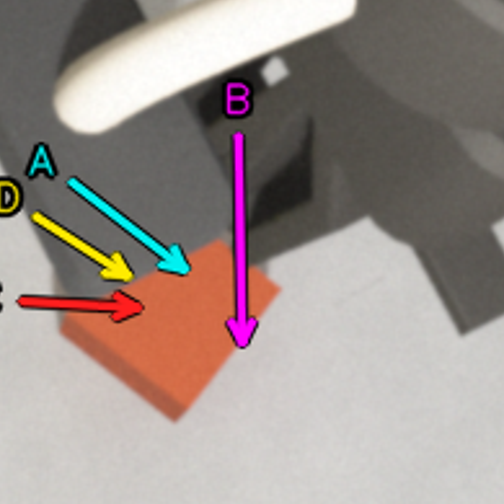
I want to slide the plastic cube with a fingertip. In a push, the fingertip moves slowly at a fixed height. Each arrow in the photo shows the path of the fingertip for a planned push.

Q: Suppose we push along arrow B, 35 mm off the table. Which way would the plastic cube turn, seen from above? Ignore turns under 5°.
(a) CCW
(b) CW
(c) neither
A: b

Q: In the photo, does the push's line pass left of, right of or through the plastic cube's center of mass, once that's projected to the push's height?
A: Right of it

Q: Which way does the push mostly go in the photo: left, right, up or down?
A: down

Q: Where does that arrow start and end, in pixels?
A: From (238, 136) to (242, 342)
